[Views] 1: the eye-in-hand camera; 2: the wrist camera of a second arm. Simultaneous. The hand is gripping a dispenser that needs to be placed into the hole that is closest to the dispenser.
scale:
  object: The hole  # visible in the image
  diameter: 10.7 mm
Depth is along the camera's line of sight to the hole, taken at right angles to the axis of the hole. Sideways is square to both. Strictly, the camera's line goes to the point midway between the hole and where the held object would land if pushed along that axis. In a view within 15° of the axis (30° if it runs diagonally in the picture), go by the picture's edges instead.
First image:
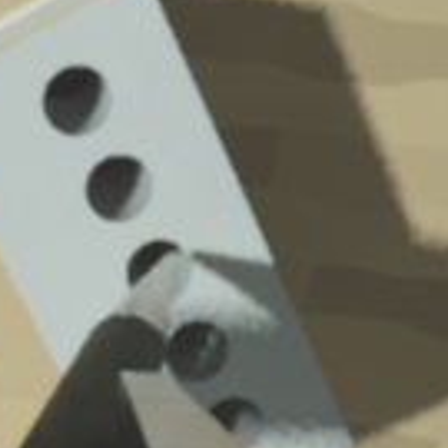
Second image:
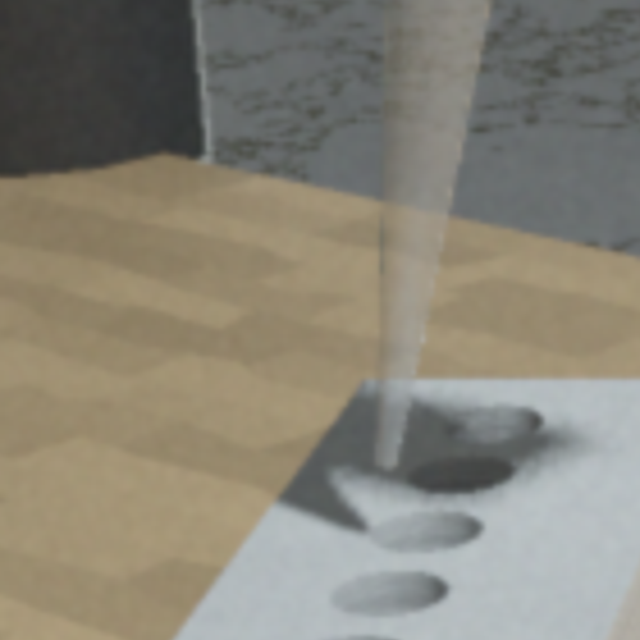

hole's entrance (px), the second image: (427, 531)
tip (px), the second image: (386, 462)
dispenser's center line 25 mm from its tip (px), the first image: (151, 299)
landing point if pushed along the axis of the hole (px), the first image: (165, 247)
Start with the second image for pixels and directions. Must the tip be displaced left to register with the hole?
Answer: no
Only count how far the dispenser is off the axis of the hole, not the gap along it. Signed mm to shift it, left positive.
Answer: -3.3 mm
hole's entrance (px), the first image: (158, 272)
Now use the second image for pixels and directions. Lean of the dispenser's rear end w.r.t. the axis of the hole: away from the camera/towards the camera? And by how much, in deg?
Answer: 9.3 degrees towards
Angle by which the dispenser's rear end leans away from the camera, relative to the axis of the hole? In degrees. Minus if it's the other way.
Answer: -9.3
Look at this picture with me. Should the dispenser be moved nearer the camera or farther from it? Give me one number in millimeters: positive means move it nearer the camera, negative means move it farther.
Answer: -2.3 mm
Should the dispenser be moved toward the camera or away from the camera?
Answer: away from the camera
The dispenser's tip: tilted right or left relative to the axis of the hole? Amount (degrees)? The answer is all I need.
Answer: 9.5 degrees left
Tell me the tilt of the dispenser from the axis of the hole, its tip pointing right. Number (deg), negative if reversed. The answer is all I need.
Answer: -9.5
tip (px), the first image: (171, 259)
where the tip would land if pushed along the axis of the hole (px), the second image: (392, 543)
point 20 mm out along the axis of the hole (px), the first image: (174, 305)
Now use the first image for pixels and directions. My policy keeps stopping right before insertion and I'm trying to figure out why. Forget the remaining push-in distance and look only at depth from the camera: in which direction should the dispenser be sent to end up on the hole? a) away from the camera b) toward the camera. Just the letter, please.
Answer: a
